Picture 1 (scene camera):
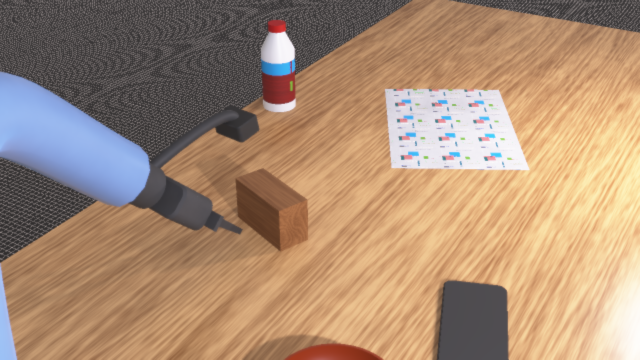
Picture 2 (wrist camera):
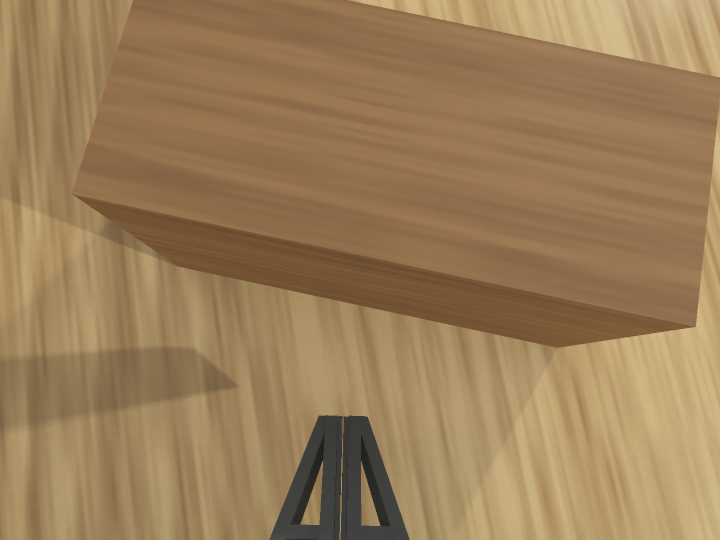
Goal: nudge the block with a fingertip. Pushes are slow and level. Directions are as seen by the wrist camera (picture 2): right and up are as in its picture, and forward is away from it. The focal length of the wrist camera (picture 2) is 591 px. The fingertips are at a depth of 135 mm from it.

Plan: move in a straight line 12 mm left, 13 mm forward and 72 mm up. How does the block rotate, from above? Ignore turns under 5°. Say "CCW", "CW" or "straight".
CW
